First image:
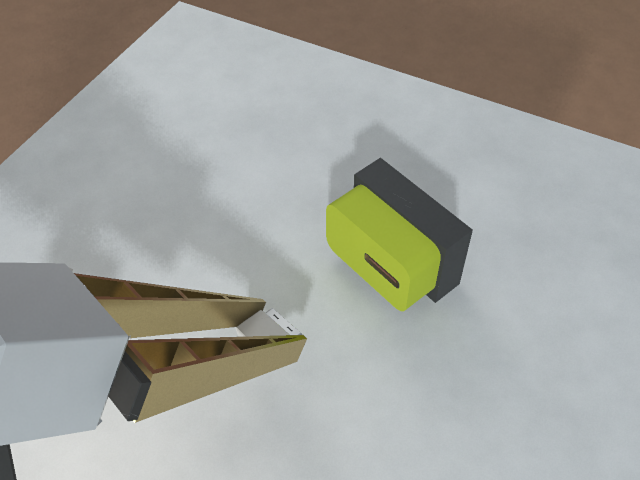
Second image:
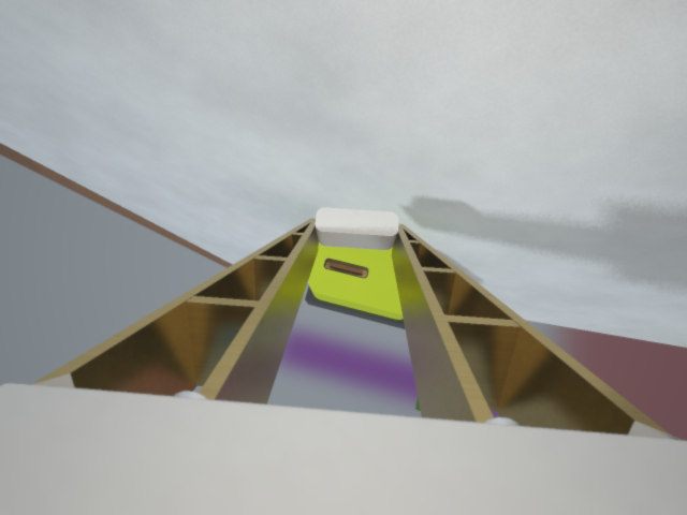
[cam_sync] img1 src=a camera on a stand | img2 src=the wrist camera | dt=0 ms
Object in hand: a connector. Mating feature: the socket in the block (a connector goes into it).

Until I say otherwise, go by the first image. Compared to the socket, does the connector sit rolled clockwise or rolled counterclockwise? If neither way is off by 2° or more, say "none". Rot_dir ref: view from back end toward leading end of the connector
Counterclockwise
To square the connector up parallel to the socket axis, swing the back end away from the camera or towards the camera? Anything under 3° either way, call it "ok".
ok
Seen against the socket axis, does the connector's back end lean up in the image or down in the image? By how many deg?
0.0°
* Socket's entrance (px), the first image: (381, 270)
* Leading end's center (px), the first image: (287, 323)
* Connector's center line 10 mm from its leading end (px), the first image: (274, 332)
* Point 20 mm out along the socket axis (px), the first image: (358, 287)
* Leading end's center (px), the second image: (355, 241)
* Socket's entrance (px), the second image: (346, 268)
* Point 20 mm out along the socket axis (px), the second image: (346, 260)
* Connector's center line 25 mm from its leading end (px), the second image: (356, 222)
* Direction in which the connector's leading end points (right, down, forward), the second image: [0.01, 0.29, 0.96]
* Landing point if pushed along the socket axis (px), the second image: (353, 276)
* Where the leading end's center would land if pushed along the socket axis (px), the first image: (375, 260)
